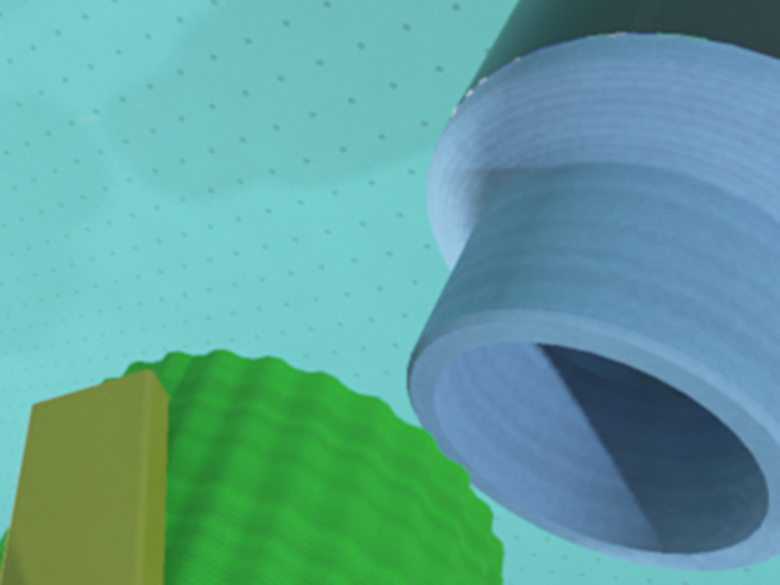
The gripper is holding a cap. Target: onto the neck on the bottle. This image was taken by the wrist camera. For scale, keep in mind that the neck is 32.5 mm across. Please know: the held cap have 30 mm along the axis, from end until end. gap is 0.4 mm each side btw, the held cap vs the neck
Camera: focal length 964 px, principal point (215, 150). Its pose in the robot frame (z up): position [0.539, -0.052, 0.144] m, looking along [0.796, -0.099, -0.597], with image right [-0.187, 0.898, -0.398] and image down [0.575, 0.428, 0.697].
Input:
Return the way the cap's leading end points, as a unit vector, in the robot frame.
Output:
[0.27, 0.00, -0.96]
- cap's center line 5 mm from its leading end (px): (256, 567)
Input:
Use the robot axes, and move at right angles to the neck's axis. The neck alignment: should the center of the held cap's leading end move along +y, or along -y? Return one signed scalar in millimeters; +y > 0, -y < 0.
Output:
19
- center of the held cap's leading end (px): (273, 519)
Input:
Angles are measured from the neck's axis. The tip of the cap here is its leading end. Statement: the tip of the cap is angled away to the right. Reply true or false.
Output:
false
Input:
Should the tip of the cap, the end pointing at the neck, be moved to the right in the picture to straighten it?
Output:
Yes
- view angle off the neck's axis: 57.7°
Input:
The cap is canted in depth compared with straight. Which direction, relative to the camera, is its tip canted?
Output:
Away from the camera
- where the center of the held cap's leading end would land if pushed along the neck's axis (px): (343, 389)
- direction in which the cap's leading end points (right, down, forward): [0.33, -0.51, 0.79]
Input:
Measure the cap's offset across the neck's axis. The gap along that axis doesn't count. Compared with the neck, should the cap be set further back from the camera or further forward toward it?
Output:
Further forward
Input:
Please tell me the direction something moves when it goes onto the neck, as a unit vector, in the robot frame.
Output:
[0.03, 0.12, -0.99]
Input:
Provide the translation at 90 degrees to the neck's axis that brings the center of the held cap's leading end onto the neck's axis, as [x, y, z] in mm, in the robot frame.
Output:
[-12.9, 18.8, 1.9]
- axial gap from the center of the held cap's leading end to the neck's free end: 15 mm
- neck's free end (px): (587, 452)
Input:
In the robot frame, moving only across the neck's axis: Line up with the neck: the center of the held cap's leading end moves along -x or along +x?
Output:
-x
